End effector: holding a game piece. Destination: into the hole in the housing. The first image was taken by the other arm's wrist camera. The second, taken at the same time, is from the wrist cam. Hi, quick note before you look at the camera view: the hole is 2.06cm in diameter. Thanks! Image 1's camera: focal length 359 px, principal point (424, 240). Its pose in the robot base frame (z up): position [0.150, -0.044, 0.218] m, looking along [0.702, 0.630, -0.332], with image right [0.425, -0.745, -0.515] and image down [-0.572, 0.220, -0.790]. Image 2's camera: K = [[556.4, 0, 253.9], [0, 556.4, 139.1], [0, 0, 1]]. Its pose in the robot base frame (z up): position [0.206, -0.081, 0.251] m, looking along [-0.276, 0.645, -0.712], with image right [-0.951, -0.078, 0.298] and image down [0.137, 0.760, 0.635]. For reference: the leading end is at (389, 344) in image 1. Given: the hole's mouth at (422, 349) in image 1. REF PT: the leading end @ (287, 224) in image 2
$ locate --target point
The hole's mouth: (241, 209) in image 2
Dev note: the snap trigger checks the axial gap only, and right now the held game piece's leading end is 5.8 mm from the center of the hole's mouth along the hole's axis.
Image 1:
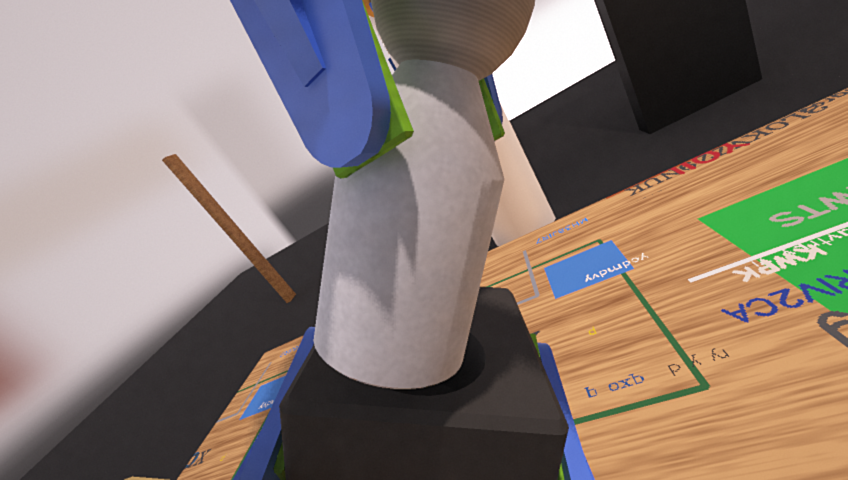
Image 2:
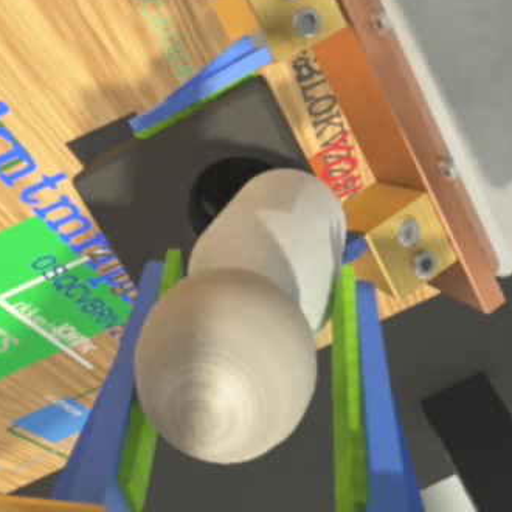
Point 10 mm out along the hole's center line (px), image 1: (425, 294)
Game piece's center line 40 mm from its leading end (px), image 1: (446, 32)
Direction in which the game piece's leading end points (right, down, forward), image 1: [-0.18, 0.96, 0.21]
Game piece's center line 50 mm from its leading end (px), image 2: (208, 398)
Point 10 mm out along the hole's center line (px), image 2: (237, 230)
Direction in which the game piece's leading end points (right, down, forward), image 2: [0.20, -0.17, 0.97]
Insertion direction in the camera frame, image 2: [0.05, -0.24, 0.97]
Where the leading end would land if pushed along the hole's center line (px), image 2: (287, 212)
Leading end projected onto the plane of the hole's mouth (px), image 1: (388, 378)
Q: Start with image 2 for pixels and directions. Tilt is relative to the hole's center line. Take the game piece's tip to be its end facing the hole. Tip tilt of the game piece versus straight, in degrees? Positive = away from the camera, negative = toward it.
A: +3°
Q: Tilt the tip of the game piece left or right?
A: Left
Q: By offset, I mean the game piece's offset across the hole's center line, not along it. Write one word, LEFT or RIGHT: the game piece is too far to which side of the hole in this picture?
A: RIGHT
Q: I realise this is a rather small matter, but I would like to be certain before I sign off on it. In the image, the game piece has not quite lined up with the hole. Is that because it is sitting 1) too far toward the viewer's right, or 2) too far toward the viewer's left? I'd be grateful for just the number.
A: 1
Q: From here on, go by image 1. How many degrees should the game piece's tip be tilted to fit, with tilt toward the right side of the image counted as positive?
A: 8°
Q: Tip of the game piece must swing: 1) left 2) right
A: 2
